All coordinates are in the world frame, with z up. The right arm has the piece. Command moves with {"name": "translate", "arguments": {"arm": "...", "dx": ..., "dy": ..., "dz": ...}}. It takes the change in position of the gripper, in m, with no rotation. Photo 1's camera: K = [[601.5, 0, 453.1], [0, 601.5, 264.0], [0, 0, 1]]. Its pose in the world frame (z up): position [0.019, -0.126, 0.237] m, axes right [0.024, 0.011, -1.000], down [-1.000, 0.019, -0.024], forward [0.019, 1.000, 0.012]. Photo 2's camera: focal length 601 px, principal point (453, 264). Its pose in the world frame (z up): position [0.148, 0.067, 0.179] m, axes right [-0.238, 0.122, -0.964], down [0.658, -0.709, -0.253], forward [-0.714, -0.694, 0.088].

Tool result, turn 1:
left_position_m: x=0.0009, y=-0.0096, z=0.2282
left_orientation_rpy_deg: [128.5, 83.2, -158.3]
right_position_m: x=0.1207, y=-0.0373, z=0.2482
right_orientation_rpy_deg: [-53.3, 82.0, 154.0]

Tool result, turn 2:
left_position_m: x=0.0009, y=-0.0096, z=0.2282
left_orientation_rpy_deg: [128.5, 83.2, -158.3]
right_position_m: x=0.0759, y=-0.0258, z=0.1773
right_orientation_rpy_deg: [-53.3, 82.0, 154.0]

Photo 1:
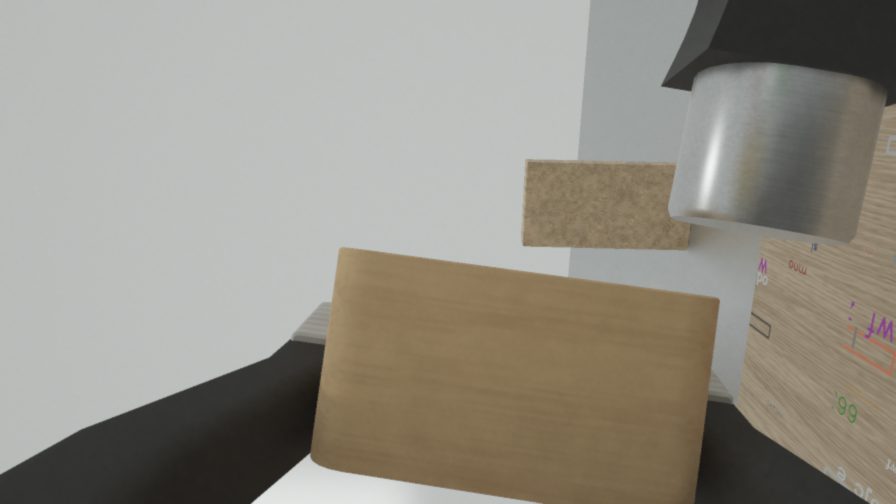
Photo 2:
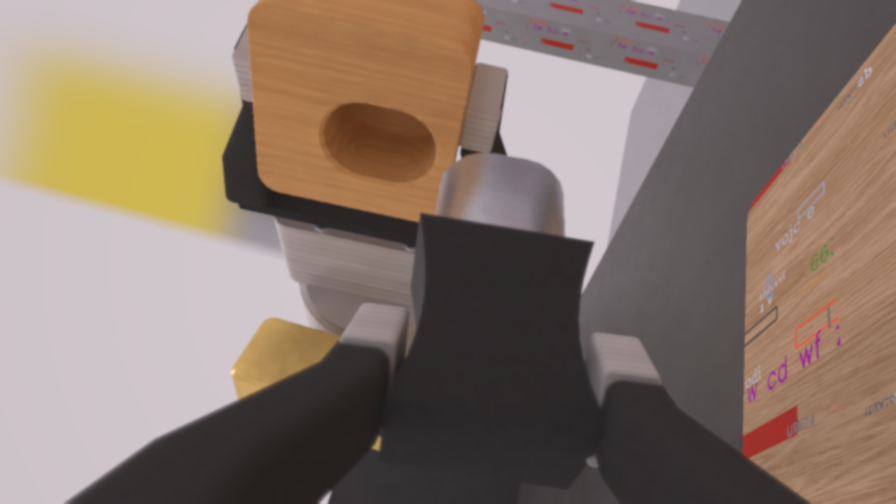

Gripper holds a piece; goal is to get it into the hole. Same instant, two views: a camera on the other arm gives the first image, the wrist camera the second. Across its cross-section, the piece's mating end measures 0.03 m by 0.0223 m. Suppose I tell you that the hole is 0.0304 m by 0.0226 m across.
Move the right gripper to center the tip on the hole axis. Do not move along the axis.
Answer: {"name": "translate", "arguments": {"arm": "right", "dx": 0.0037, "dy": -0.0026, "dz": 0.0331}}
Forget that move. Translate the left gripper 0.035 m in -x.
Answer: {"name": "translate", "arguments": {"arm": "left", "dx": -0.0350, "dy": 0.0000, "dz": 0.0000}}
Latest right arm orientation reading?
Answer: [-53.3, 82.0, 154.0]
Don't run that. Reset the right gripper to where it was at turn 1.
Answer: {"name": "translate", "arguments": {"arm": "right", "dx": 0.0448, "dy": -0.0115, "dz": 0.0709}}
